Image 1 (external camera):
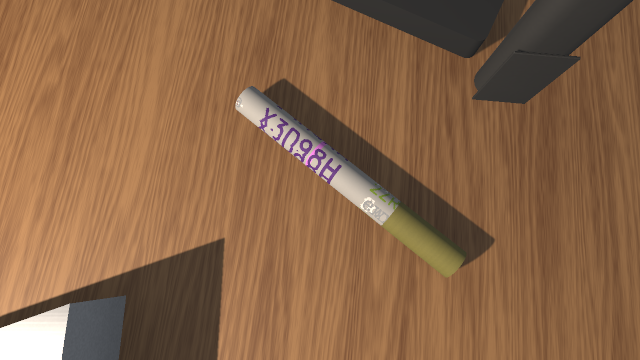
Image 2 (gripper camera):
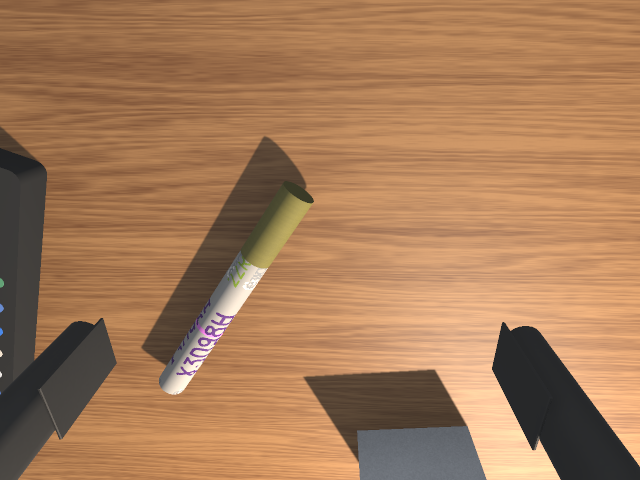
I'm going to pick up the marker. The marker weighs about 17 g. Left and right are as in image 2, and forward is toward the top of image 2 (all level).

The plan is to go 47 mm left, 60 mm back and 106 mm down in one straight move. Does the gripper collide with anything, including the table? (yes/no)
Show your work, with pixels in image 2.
Path of the gripper's tip: [299, 343] to [237, 303]
Height above the table: 91 mm to -15 mm
After 112 mm, a finger hits the table at [339, 294].
Answer: yes
